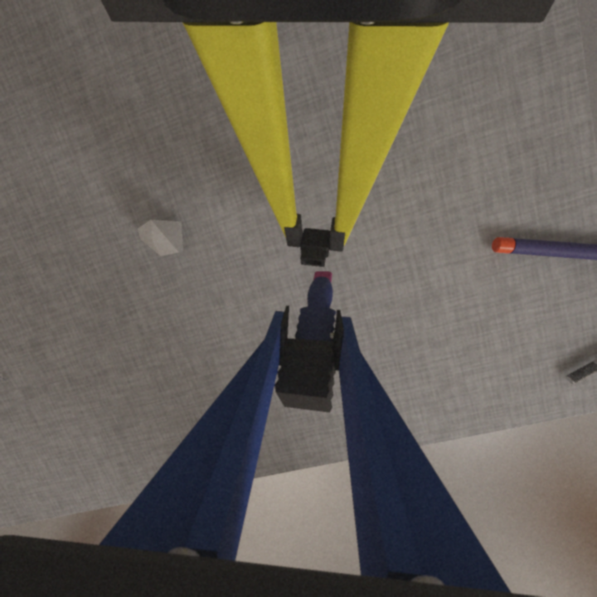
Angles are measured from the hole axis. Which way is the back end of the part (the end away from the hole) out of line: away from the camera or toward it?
Toward it
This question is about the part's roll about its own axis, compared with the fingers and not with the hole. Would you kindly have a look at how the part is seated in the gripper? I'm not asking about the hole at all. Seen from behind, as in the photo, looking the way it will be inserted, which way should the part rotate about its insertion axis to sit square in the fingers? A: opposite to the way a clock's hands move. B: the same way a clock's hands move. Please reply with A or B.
B
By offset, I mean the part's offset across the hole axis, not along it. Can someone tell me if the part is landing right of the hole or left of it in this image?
It's landing right of it.
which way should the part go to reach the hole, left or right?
left
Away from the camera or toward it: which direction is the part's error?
Toward the camera.
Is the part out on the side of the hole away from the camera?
No
